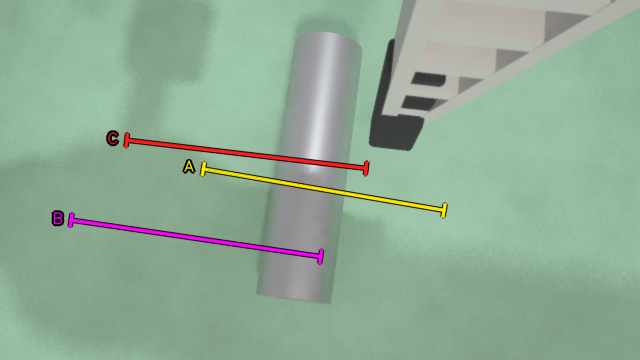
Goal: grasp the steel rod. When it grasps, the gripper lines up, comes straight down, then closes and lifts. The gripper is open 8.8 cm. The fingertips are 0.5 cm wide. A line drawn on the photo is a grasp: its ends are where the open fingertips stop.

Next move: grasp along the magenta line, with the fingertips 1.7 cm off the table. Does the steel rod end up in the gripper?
No
